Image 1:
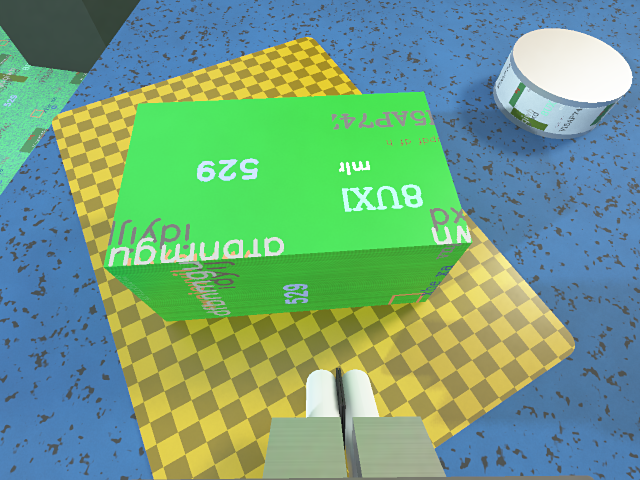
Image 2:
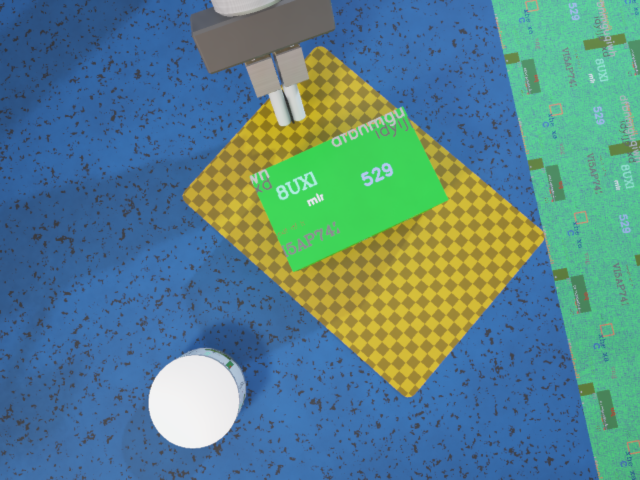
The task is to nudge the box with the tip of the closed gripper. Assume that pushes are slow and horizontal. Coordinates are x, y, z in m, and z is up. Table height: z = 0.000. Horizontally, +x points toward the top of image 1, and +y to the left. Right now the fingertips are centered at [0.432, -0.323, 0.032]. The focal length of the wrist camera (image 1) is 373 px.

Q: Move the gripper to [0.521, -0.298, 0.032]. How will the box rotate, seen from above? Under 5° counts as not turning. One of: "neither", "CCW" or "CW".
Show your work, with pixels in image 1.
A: The push goes from [337, 390] to [290, 221].
In image 1, it goes mostly up.
The center of mass is at [291, 209]. Projected to the push's height, it's at [292, 214].
The push's line passes through the center of mass.
Pushing up, through the center of mass, slides it with almost no turn.
Answer: neither

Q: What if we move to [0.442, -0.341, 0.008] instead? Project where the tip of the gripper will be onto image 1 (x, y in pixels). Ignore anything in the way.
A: [370, 377]

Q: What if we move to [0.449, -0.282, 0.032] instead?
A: [249, 353]

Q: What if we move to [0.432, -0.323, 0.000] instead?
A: [333, 398]

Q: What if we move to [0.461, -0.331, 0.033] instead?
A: [354, 327]
